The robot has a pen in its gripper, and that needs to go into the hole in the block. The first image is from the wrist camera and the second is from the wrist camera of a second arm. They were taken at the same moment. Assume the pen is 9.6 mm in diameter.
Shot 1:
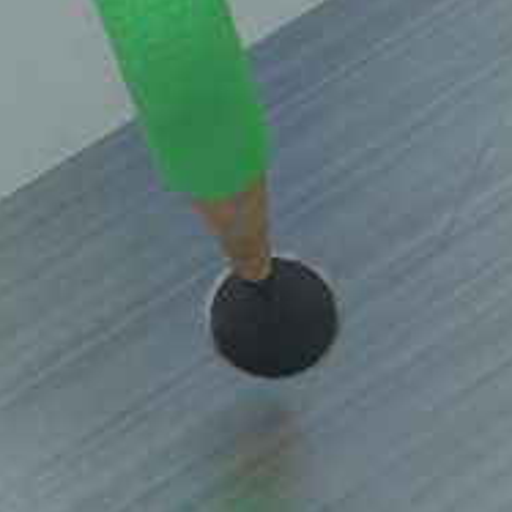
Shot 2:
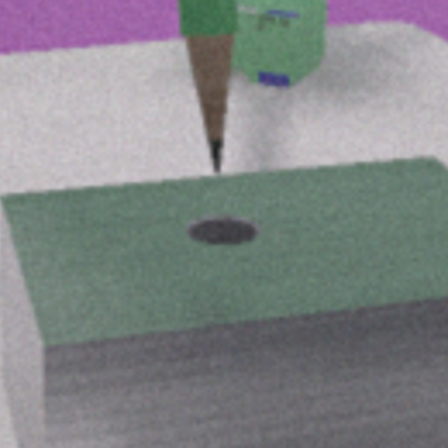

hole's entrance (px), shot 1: [273, 314]
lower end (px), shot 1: [268, 303]
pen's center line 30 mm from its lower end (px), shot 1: [194, 97]
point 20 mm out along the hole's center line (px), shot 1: [259, 218]
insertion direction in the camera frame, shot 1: [0.12, 0.59, 0.80]
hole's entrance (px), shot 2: [223, 229]
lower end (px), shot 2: [217, 172]
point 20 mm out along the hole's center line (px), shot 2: [225, 116]
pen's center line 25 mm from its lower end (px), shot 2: [208, 20]
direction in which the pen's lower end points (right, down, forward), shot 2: [0.06, 1.00, 0.04]
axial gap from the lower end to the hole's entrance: 12 mm
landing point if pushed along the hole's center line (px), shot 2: [216, 239]
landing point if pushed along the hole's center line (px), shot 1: [275, 356]
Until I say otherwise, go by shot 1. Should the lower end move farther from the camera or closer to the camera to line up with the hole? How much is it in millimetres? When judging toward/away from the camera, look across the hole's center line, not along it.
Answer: farther, 4 mm
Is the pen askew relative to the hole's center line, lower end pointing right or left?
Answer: right
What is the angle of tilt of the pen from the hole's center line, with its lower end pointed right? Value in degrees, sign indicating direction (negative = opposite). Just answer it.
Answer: +6.5
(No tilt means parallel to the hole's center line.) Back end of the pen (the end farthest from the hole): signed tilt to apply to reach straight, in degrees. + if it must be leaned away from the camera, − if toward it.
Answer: -9.6°
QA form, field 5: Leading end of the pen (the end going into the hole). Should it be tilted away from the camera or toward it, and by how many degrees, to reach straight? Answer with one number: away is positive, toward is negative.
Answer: 9.6°
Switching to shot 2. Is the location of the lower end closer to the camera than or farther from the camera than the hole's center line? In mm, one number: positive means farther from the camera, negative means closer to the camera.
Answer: -4
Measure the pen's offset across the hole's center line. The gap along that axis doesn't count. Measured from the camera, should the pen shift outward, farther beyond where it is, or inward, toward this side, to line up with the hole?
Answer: Outward
